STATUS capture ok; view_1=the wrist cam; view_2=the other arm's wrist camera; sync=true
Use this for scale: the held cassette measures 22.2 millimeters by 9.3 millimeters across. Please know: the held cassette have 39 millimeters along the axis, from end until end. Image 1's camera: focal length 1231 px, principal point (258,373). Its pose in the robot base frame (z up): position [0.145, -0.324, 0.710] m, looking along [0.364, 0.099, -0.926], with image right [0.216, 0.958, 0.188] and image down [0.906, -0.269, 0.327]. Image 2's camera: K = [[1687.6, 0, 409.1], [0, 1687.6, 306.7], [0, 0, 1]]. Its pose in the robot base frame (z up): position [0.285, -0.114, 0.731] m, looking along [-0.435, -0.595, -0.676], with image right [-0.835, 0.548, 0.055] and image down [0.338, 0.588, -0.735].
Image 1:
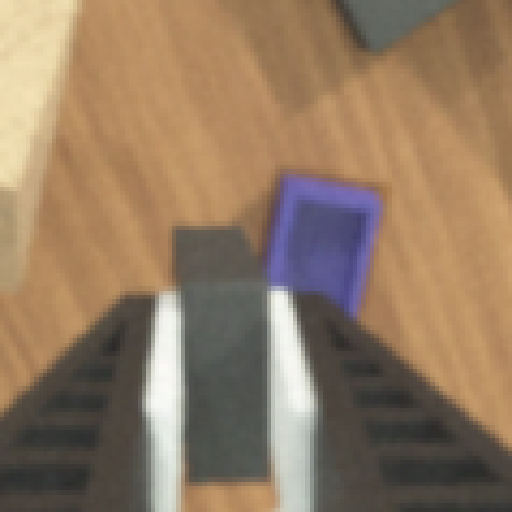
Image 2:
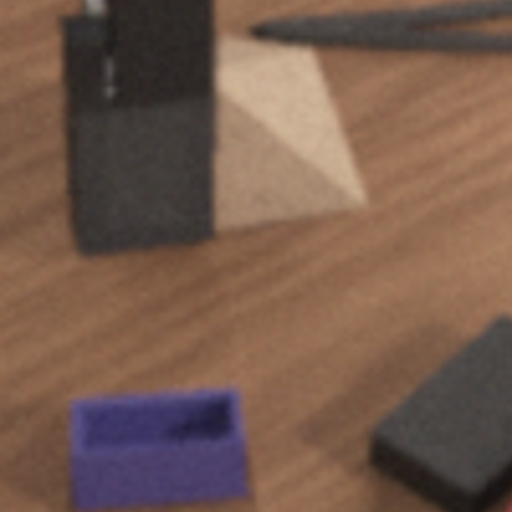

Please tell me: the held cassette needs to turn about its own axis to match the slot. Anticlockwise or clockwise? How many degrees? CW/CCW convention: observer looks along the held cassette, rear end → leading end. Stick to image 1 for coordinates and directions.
Clockwise, 11°

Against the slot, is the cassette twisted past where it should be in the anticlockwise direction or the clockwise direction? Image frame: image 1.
anticlockwise

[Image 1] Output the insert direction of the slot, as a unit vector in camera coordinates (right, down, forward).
[-0.04, -0.30, 0.95]

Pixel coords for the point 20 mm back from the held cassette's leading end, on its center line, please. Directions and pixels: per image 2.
(140,131)

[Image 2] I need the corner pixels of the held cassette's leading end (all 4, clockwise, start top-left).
(72,230), (198,214), (211,241), (83,258)

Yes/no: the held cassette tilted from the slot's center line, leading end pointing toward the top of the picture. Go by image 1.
No

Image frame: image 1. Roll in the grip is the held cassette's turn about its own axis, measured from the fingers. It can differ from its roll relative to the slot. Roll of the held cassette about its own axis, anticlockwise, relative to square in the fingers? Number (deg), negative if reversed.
0

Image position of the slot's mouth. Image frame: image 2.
(157,420)

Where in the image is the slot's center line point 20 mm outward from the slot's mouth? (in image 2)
(150,321)

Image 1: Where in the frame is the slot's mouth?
(315,282)

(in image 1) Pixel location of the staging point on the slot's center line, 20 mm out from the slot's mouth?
(328,315)

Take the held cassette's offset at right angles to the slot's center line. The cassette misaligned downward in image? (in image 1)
No

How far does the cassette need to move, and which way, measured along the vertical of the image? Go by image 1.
3.0 mm toward the bottom

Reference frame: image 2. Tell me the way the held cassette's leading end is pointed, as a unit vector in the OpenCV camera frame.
[-0.08, 0.80, 0.59]

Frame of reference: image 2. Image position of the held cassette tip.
(142,235)

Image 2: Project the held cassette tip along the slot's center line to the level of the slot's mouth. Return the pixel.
(150,359)

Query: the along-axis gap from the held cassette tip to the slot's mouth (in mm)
25.2 mm

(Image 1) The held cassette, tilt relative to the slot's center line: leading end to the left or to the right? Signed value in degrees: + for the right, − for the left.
-3

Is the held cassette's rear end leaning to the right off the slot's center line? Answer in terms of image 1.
Yes

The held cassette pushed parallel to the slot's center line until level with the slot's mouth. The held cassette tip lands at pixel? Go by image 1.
(206,264)

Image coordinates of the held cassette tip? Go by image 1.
(207,305)
